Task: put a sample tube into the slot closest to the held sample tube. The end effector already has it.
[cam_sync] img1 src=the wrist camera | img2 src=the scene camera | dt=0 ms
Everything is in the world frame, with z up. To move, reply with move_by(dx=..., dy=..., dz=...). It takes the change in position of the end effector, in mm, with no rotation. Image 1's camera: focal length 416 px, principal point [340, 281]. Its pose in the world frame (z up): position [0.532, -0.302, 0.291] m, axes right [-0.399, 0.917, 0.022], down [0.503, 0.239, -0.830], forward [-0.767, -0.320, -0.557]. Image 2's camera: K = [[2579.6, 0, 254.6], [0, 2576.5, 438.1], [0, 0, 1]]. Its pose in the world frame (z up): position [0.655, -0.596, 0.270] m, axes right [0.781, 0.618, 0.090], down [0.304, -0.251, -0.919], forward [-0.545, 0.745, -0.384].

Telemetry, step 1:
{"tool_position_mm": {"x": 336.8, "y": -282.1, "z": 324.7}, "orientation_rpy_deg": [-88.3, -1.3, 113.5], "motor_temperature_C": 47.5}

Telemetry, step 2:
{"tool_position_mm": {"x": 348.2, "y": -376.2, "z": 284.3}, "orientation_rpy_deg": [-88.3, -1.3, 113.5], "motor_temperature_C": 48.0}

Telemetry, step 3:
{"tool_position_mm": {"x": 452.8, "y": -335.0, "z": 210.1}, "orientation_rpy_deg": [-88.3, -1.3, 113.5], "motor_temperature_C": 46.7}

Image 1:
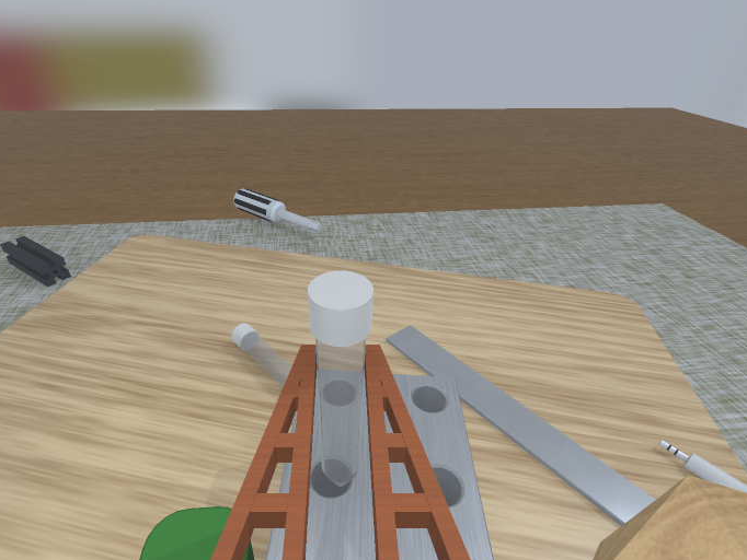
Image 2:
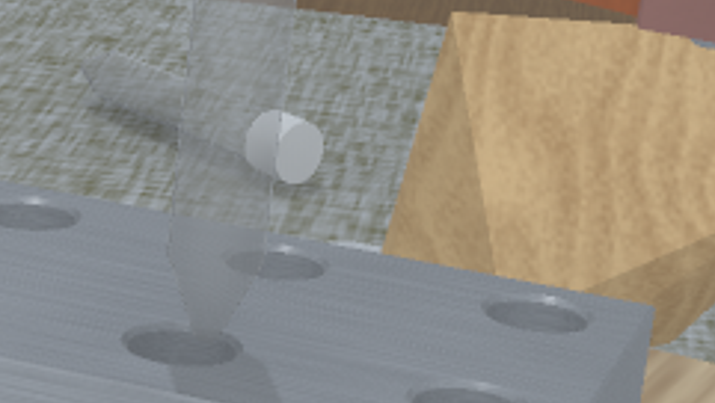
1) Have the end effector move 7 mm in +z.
move_by(dx=0.0, dy=0.0, dz=7.0)
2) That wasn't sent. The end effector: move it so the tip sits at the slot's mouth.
move_by(dx=-0.8, dy=-4.2, dz=-0.2)
